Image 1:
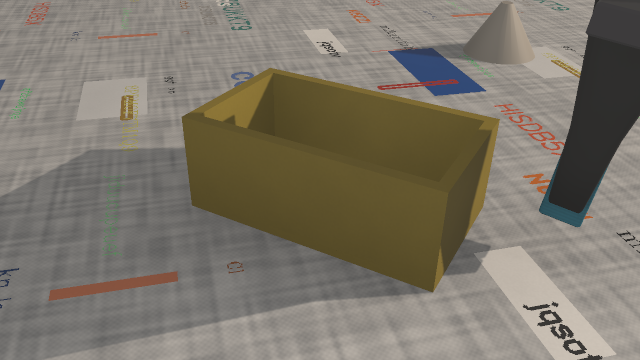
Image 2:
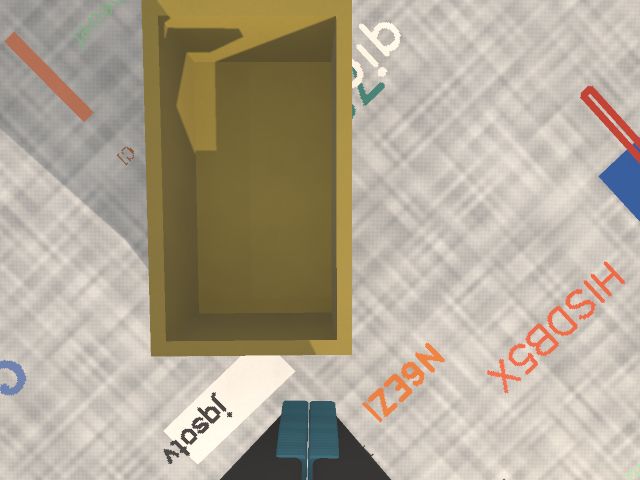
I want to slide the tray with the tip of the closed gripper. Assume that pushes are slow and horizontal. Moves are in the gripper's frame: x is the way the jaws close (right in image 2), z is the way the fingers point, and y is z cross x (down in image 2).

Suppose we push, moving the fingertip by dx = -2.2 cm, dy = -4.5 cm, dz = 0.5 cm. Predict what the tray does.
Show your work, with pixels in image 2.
The push goes from [308, 418] to [239, 273].
In image 2, it goes mostly up.
The center of mass is at [259, 187].
The push's line passes left of the center of mass.
Pushing up, left of the center of mass, turns it clockwise.
Answer: It slides, and turns clockwise by about 5° (seen from above).

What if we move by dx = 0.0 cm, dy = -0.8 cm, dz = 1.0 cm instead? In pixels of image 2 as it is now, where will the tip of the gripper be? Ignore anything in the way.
[309, 378]

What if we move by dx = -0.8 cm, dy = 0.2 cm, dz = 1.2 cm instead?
[285, 402]
